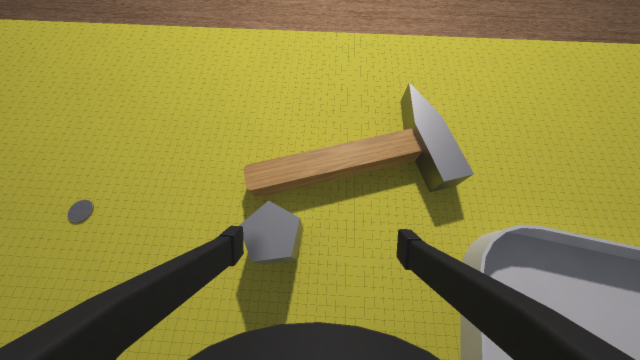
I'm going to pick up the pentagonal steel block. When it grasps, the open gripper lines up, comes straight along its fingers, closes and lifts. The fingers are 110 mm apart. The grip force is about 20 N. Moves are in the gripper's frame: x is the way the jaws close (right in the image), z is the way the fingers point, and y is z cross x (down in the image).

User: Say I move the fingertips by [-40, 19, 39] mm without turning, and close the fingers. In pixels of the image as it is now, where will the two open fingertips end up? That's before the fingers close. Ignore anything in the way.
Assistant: [214, 242] and [336, 245]

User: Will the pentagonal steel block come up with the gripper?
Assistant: Yes.
